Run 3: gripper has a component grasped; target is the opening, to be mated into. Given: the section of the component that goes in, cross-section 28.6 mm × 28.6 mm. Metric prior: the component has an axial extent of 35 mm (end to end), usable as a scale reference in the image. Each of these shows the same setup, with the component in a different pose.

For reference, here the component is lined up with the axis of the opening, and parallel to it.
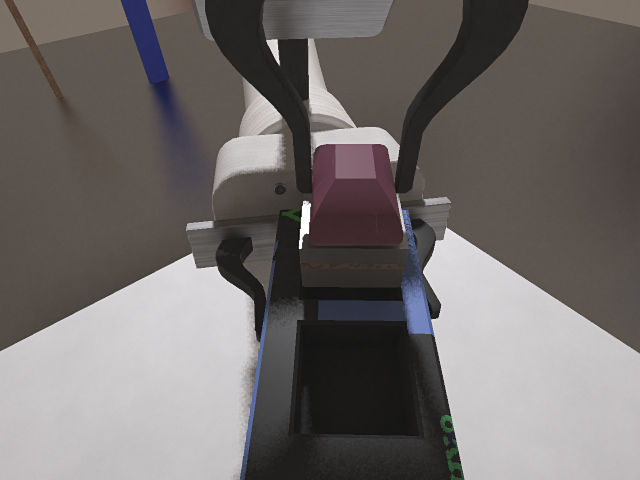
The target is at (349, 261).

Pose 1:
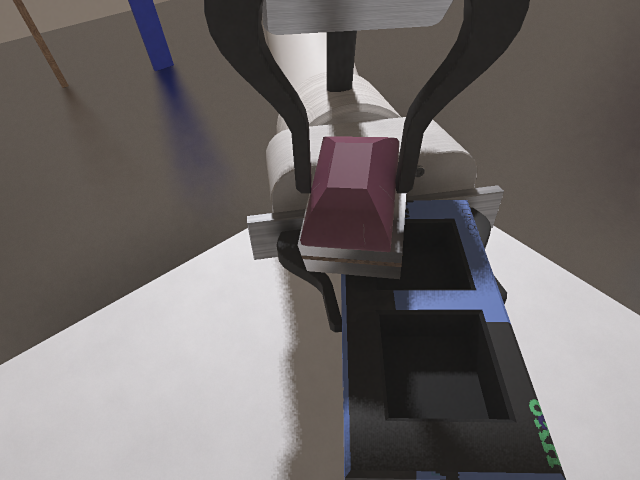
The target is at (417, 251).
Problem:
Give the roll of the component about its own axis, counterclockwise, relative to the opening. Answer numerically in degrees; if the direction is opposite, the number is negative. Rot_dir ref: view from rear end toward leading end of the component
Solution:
-9

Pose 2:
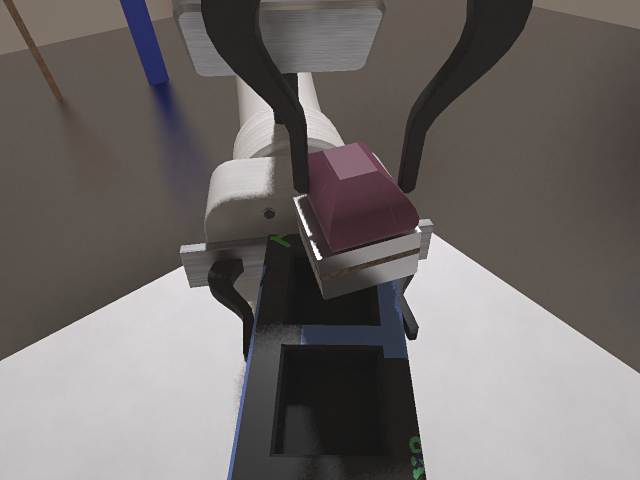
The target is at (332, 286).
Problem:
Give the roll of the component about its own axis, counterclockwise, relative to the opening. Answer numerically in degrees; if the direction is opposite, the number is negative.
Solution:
17
